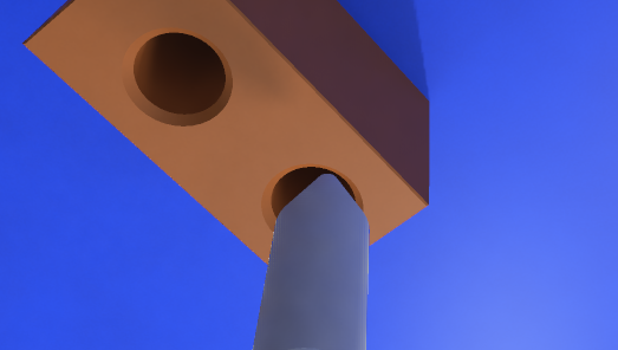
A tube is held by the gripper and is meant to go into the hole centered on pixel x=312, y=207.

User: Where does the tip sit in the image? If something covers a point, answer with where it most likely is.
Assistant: (327, 182)
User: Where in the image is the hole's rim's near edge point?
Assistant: (319, 172)
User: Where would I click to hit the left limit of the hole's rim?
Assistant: (270, 199)
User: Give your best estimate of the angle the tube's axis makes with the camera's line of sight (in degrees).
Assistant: 35°
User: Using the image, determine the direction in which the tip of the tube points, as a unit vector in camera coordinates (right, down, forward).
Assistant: [-0.07, -0.46, 0.89]
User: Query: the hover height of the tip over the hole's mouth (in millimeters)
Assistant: 18.4 mm
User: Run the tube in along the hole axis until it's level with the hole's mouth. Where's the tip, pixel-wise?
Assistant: (335, 139)
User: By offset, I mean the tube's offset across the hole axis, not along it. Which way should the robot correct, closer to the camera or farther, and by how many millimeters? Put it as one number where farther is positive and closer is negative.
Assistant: +19.6 mm
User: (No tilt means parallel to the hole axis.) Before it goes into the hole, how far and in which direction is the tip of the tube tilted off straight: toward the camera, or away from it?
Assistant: 2° toward the camera
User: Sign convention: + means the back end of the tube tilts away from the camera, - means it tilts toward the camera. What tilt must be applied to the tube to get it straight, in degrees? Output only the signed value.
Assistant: -2
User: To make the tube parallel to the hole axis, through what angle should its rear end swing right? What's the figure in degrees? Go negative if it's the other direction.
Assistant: -3
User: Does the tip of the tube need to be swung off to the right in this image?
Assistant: Yes.
